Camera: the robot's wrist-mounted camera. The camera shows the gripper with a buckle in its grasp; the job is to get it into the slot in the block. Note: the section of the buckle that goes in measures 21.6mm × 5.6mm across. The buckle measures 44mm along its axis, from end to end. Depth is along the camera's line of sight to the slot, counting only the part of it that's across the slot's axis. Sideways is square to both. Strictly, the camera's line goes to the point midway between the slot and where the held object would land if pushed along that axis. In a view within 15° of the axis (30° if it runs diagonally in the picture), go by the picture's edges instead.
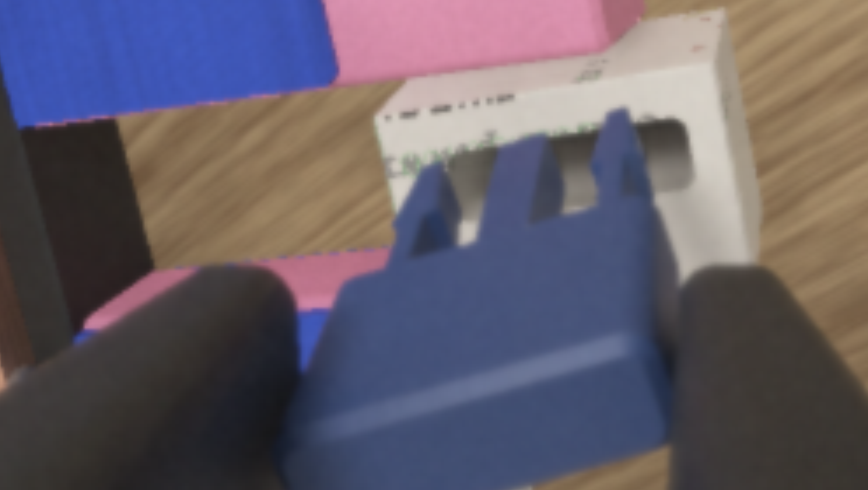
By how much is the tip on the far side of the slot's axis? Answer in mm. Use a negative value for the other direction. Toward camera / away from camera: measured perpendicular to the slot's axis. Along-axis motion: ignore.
-1.7
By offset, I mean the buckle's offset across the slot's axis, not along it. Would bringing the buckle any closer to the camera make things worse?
Yes
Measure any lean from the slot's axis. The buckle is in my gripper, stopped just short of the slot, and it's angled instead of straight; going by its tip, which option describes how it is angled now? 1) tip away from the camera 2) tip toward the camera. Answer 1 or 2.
2
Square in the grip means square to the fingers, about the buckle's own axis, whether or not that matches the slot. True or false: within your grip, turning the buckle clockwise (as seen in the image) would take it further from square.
False
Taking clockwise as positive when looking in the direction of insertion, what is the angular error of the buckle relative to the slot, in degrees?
-6.5°
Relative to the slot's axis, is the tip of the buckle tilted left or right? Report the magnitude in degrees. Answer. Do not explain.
Left, 6.2 degrees
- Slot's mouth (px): (570, 170)
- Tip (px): (533, 164)
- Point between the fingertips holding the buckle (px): (490, 366)
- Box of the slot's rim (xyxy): [448, 119, 694, 221]
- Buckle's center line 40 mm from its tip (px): (482, 409)
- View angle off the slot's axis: 19.7 degrees
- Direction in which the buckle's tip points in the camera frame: [-0.03, -0.27, 0.96]
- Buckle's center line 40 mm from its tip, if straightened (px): (434, 355)
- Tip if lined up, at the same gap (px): (559, 196)
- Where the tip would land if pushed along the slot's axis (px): (545, 139)
